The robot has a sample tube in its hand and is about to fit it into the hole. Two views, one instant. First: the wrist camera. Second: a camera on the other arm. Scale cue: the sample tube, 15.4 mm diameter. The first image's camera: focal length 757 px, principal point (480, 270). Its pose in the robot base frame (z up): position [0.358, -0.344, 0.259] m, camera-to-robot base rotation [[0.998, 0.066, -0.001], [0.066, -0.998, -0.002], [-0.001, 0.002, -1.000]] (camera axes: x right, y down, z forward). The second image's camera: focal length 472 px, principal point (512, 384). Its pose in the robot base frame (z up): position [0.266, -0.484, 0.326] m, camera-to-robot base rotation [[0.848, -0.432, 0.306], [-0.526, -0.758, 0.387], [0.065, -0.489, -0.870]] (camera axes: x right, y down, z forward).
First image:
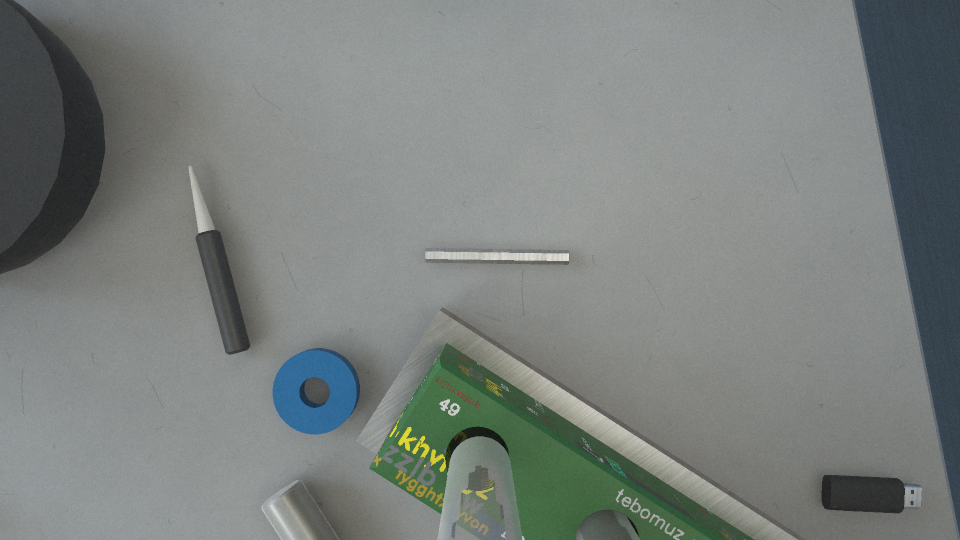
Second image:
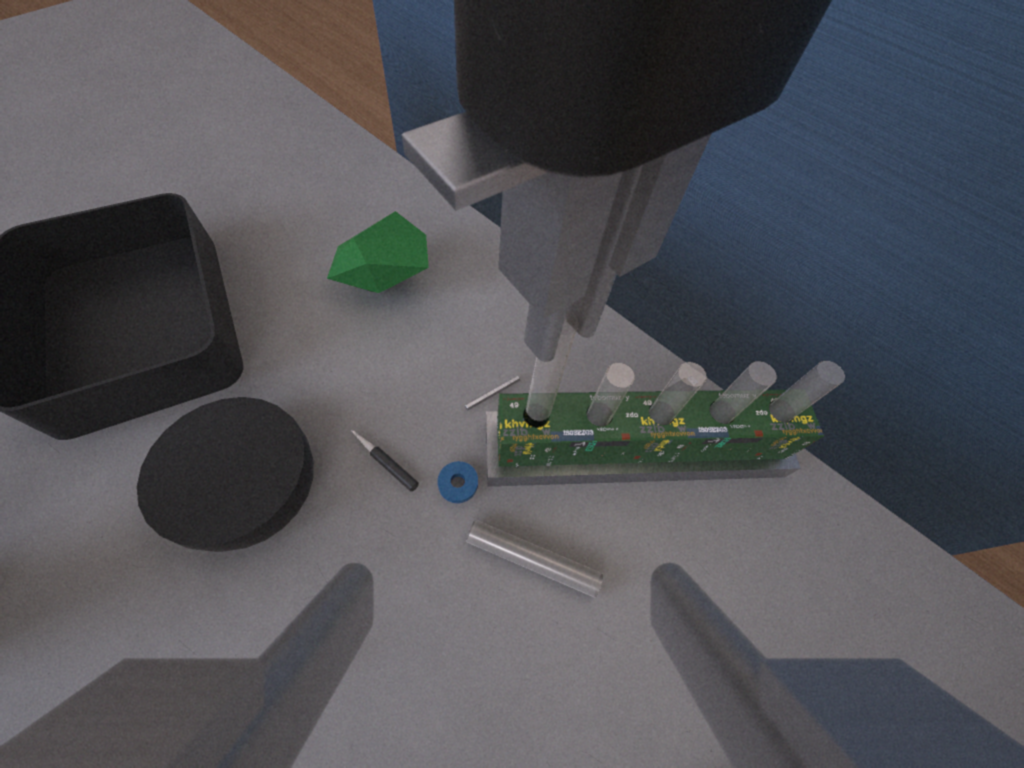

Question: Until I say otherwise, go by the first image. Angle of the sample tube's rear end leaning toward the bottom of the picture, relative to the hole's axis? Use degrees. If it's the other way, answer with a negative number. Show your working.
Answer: Tip at (480, 466)
30 mm back along its center line: (480, 502)
If it were straight, that would be at (479, 503)
The difference has a component of 0.3 px toward the top of the picture
At about 4.73 px/mm, that's 0.3 / 4.73 = 0.1 mm
Its rear end leans asin(0.1 / 30) = 0° that way
Answer: 0
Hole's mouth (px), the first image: (477, 458)
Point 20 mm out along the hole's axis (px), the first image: (477, 480)
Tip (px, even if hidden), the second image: (538, 409)
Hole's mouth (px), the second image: (536, 415)
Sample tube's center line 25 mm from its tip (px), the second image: (543, 390)
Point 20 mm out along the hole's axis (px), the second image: (540, 400)
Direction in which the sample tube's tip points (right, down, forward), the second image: [-0.06, 0.49, 0.87]
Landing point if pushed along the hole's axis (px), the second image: (537, 414)
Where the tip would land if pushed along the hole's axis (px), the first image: (480, 458)
